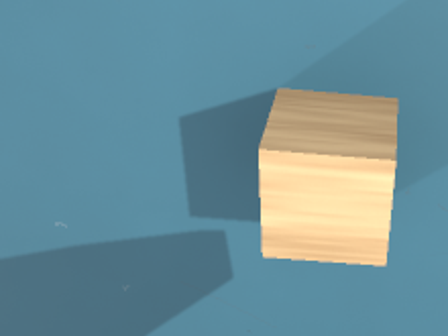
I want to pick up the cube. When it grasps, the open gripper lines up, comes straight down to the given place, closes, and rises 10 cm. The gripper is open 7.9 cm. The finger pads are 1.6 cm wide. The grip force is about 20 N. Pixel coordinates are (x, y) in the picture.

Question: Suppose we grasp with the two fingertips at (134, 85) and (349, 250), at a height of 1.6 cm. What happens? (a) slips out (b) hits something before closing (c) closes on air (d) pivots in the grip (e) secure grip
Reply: a
